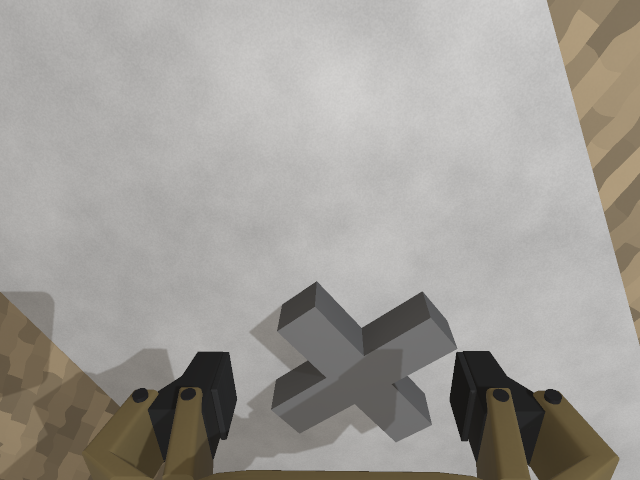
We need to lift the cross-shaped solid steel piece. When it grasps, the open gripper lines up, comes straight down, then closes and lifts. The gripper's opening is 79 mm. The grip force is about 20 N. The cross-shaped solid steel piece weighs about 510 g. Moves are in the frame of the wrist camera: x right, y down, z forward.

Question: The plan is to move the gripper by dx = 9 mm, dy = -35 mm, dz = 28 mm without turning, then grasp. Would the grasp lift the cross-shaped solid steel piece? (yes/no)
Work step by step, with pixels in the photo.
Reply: Open fingertips: (268, 275) and (454, 273)
Their height above the table: 9 mm
Way in: clear.
The fingers overlap it by 11 mm from their tips.
They only catch its edge, so the first finger pushes it aside.
Answer: no

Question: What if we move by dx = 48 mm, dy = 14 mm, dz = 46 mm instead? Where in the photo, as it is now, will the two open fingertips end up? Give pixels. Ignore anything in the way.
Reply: (354, 373) and (524, 373)

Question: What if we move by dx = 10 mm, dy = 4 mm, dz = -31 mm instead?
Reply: (246, 421) and (519, 423)

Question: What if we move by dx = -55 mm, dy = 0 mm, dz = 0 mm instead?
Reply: (84, 375) and (299, 376)
